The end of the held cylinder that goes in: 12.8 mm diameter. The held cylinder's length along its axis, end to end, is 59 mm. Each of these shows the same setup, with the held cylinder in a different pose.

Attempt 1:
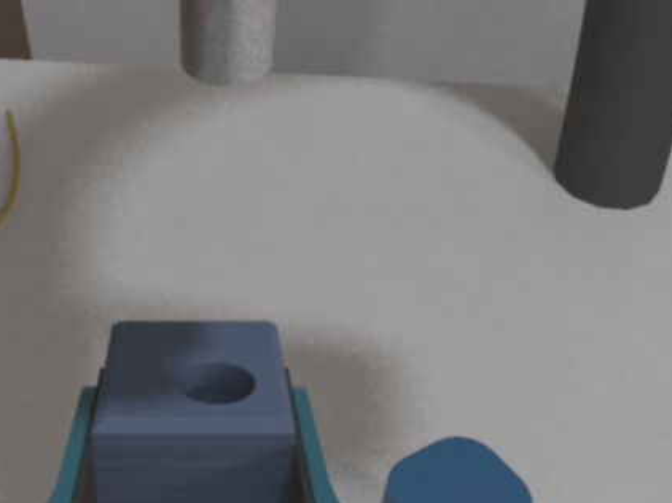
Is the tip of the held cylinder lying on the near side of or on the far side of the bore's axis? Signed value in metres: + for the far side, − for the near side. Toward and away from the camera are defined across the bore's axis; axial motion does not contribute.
0.0052
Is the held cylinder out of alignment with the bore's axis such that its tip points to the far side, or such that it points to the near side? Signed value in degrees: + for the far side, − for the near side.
20
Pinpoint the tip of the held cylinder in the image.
(225, 66)
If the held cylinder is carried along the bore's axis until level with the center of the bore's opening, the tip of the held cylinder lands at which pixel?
(220, 366)
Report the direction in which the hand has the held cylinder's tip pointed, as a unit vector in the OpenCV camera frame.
[0.00, 0.61, 0.79]

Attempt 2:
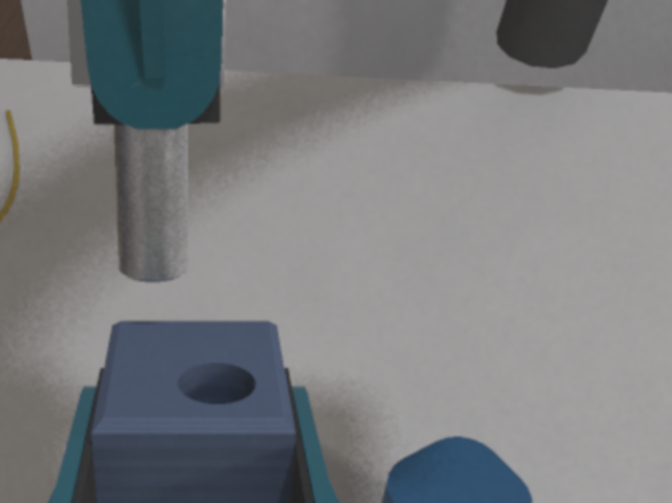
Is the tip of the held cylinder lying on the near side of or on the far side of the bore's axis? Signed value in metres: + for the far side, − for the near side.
0.0241
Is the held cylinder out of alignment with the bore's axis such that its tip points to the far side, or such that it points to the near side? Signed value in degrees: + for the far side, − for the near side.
-6
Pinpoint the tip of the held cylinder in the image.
(153, 273)
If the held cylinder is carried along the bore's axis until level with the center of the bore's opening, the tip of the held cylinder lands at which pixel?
(154, 316)
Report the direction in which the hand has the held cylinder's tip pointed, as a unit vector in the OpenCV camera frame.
[-0.01, 0.90, 0.43]

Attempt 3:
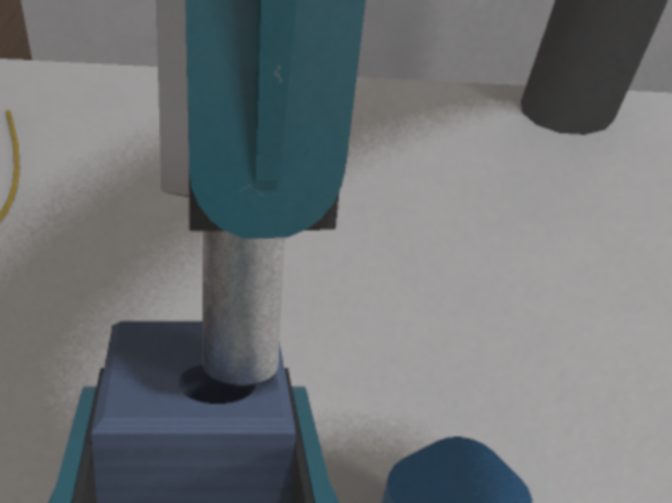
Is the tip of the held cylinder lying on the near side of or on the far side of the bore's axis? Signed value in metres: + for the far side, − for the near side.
0.0037
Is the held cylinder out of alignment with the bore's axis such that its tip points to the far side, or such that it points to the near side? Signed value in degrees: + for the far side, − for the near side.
0
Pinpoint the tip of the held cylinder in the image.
(240, 368)
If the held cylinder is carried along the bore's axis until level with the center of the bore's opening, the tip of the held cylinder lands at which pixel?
(239, 371)
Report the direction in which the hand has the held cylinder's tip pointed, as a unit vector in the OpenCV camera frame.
[0.00, 0.85, 0.53]

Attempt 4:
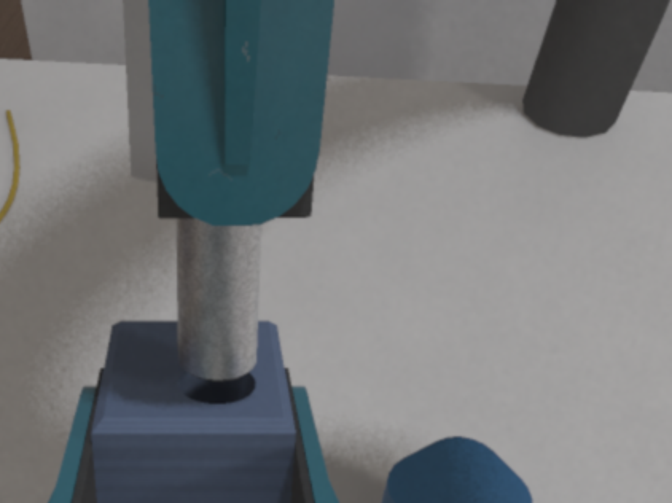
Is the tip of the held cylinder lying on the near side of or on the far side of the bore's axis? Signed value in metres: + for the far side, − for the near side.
0.0000
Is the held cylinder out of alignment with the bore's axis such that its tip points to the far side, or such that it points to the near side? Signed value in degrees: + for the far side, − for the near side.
0
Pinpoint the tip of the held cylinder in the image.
(217, 363)
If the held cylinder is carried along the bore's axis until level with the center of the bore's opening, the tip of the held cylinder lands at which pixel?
(216, 382)
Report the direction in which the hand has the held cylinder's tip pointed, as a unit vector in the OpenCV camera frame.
[0.00, 0.85, 0.53]

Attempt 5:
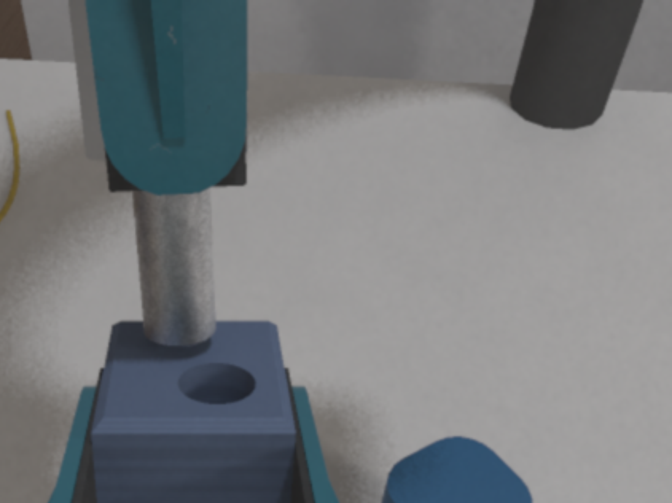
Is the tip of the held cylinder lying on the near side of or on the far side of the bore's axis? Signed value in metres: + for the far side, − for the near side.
0.0127
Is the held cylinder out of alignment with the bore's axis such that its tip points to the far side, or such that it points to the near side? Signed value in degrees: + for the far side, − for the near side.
-2
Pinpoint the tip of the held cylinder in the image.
(180, 333)
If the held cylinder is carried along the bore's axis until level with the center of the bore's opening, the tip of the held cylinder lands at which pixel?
(180, 345)
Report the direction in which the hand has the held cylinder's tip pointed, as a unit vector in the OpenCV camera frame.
[0.04, 0.86, 0.50]

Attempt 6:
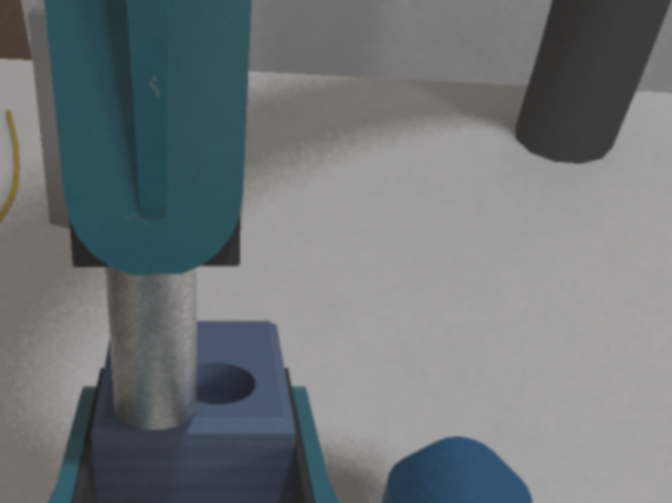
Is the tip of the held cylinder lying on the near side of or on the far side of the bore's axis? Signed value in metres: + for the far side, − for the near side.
-0.0092
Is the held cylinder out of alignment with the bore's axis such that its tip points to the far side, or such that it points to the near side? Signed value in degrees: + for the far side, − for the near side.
1
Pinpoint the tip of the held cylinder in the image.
(155, 409)
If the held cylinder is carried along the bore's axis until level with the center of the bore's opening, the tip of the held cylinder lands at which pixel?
(156, 414)
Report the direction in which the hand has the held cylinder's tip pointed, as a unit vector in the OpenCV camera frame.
[0.00, 0.84, 0.55]

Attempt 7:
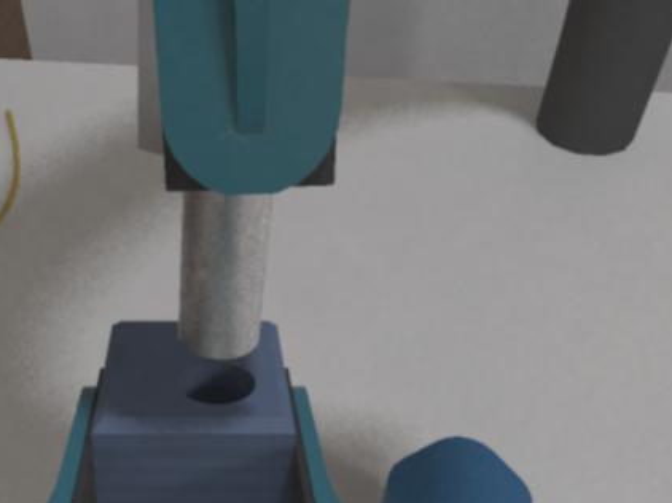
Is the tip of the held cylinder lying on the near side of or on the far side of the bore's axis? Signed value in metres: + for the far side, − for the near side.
-0.0016
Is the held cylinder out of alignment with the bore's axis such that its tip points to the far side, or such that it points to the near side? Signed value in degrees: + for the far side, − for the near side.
5
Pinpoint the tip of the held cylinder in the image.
(218, 340)
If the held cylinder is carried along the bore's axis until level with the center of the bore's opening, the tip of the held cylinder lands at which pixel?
(217, 388)
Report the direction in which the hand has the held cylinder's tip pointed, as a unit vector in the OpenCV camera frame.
[-0.04, 0.80, 0.60]
